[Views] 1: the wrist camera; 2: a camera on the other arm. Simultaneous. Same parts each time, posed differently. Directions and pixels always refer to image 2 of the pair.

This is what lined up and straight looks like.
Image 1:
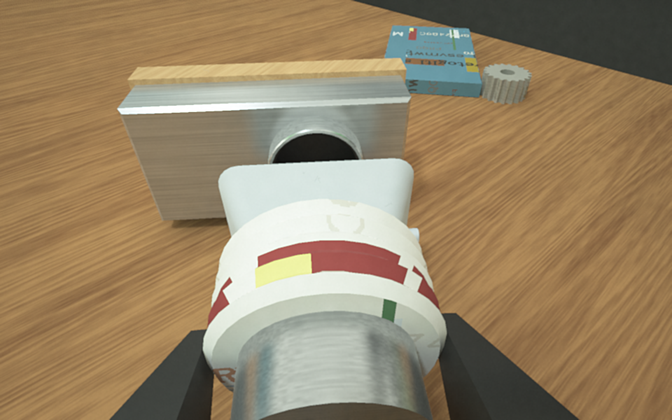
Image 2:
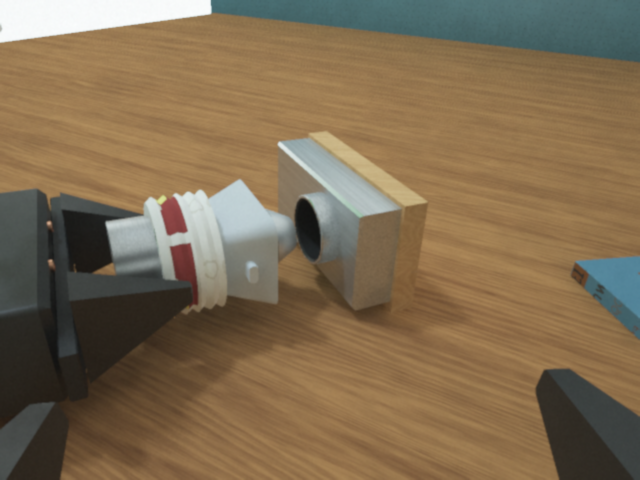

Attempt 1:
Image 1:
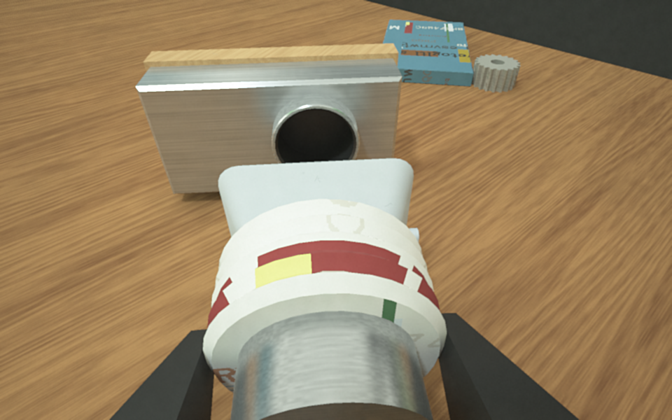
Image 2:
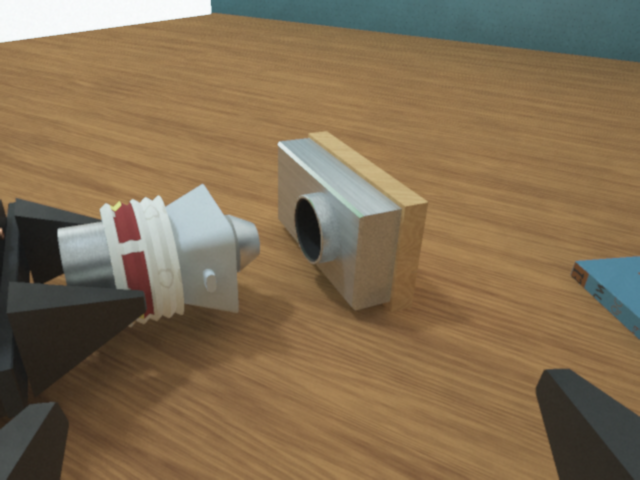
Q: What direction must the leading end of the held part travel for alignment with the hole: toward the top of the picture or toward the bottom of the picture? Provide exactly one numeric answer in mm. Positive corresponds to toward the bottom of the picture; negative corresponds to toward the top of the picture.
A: 0
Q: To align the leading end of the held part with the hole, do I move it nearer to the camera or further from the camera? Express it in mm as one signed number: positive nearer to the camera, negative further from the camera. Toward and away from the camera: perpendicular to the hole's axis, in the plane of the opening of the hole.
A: 0
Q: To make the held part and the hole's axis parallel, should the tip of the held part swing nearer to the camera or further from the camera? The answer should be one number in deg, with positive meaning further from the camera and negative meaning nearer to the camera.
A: 0
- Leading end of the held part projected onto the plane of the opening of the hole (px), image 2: (306, 229)
